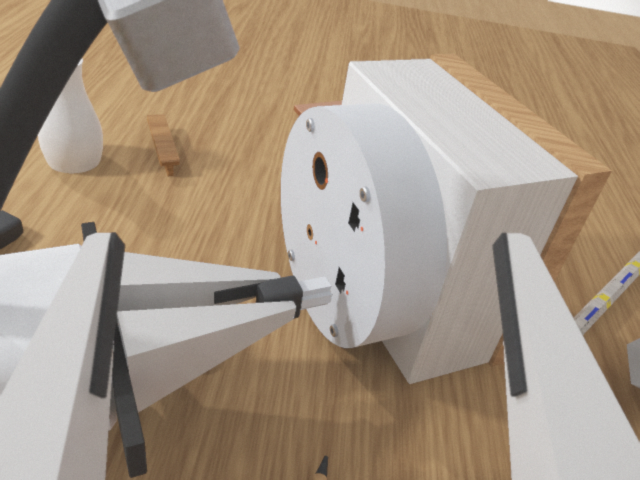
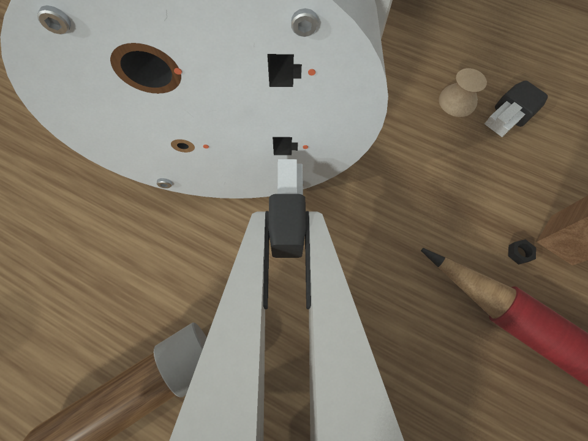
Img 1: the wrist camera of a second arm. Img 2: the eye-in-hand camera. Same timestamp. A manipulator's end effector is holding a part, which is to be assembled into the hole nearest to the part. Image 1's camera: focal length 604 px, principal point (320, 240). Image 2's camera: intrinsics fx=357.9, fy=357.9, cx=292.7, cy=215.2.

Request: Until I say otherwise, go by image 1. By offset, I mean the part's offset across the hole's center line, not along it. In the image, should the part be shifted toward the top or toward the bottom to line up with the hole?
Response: Toward the top
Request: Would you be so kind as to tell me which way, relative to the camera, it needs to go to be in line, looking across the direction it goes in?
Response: Toward the camera
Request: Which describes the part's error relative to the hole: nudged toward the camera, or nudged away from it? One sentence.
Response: It's nudged away from the camera.
